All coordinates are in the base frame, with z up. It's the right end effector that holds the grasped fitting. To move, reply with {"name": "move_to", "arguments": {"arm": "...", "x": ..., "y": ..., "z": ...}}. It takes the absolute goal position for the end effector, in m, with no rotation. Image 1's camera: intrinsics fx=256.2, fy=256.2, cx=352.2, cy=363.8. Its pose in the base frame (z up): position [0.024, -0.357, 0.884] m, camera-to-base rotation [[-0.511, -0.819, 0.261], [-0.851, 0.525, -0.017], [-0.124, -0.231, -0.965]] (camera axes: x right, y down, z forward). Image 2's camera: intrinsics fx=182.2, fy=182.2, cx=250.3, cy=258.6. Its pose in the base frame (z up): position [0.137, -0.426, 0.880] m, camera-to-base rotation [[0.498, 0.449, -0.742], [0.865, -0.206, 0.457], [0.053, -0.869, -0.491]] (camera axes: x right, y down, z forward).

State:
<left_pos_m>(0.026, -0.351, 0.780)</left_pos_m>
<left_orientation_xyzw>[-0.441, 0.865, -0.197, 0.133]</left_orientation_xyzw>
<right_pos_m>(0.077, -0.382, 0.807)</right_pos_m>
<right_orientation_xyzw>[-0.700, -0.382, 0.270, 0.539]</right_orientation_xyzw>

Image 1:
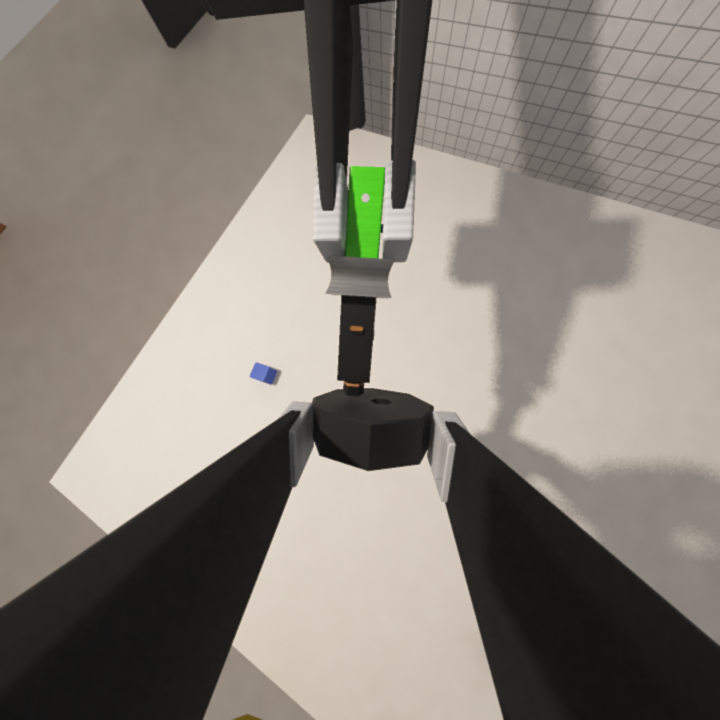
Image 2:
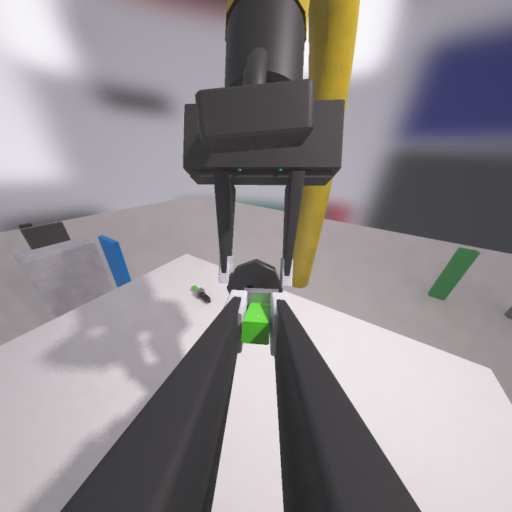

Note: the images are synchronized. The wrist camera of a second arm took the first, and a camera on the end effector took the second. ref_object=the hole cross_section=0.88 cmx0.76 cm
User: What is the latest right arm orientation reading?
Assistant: [-0.700, -0.382, 0.270, 0.539]
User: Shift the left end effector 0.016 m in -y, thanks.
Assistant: {"name": "move_to", "arguments": {"arm": "left", "x": 0.026, "y": -0.367, "z": 0.780}}
